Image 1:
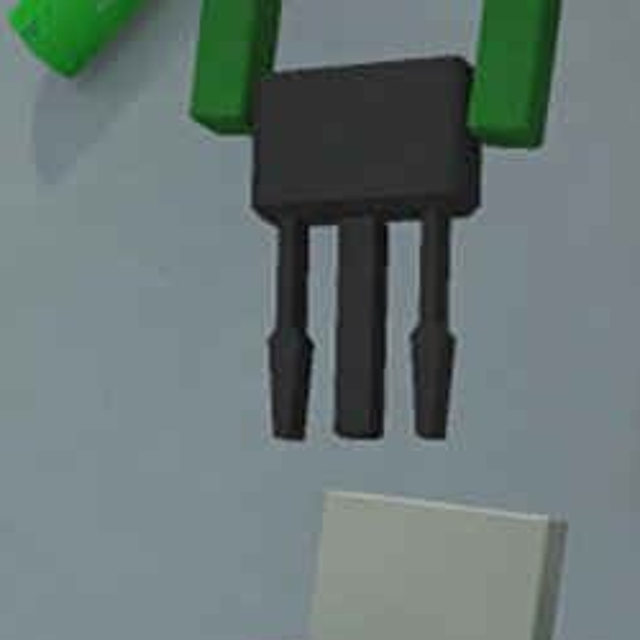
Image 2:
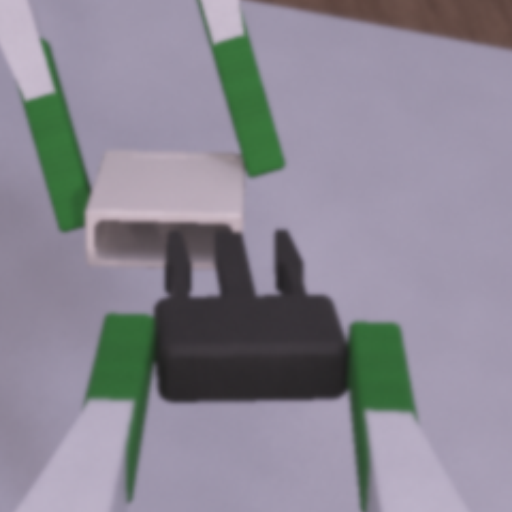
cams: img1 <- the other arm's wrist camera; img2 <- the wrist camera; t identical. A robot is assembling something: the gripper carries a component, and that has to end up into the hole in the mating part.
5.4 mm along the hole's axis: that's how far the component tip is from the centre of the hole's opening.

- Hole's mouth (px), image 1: (447, 504)
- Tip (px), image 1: (358, 438)
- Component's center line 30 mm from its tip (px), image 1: (366, 138)
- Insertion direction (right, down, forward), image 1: [-0.12, 0.99, 0.08]
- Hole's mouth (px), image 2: (163, 241)
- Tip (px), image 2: (227, 245)
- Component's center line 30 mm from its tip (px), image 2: (249, 349)
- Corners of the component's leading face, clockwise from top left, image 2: (167, 231), (288, 228), (286, 260), (167, 262)
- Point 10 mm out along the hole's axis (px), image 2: (158, 270)
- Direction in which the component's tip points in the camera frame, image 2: [-0.01, -0.43, 0.90]
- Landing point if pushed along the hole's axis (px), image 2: (228, 230)
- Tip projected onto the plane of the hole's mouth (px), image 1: (352, 492)
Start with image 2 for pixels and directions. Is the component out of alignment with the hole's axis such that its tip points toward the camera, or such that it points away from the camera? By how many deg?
Toward, 1 deg
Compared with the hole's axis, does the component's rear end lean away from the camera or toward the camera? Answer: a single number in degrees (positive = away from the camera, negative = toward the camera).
1
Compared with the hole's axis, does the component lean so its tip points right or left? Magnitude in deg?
Left, 7 deg
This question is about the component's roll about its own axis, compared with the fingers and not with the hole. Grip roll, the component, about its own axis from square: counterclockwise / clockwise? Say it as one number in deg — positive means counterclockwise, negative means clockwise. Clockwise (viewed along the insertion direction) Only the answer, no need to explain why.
0
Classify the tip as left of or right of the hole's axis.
Right
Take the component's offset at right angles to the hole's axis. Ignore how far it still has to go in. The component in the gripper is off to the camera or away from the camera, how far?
To the camera, 3 mm.
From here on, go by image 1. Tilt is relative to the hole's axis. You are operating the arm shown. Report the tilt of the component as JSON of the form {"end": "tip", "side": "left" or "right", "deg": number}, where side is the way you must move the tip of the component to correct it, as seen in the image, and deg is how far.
{"end": "tip", "side": "left", "deg": 6}
